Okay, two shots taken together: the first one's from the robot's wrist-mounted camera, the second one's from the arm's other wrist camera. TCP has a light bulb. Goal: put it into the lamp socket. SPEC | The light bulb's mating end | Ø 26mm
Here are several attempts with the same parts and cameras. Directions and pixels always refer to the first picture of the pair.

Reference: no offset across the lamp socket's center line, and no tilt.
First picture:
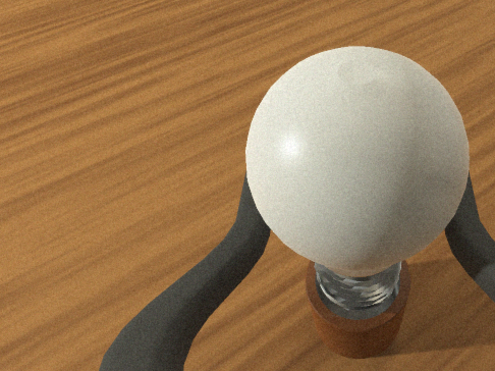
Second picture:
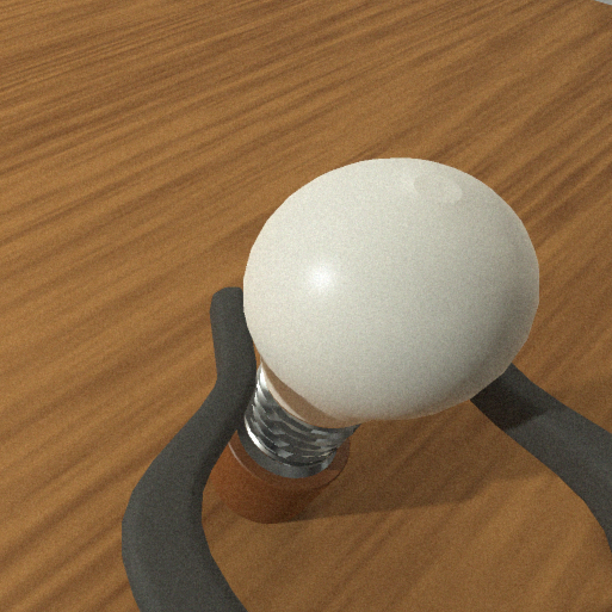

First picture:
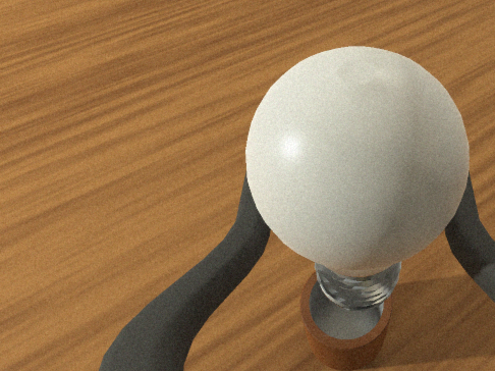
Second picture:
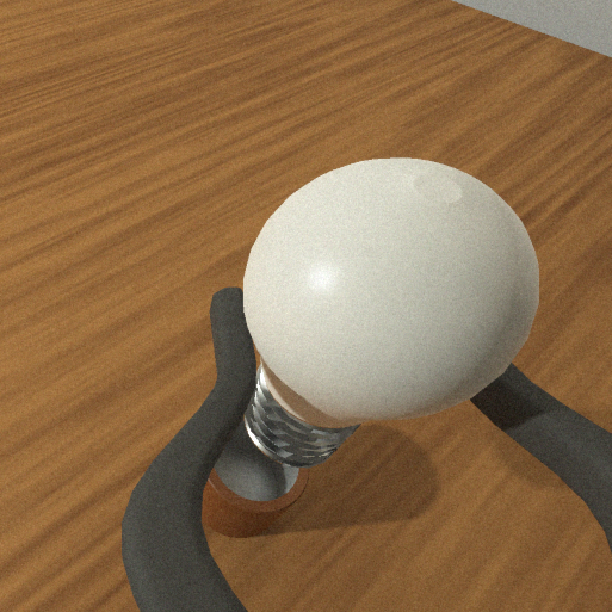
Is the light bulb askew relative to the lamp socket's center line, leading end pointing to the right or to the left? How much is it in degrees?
Right, 1 degree

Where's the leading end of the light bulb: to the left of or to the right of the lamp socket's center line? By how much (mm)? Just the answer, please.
Right, 3.5 mm

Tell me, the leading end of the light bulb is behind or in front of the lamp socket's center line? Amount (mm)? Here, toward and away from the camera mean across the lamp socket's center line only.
In front, 0.2 mm
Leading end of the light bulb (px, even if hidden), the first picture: [357, 272]
